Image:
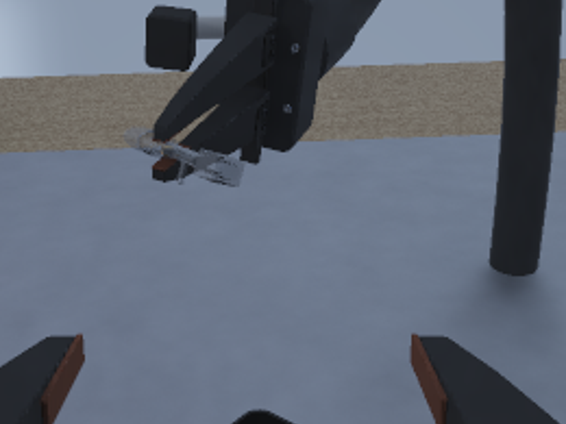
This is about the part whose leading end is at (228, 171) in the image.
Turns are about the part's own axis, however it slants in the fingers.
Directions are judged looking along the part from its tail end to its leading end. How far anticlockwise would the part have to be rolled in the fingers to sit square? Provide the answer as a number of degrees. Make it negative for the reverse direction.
-22
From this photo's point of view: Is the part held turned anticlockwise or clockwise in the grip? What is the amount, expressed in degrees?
22° clockwise
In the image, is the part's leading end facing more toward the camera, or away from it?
Toward
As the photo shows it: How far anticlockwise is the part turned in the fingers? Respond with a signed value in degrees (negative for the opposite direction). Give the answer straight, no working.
-22
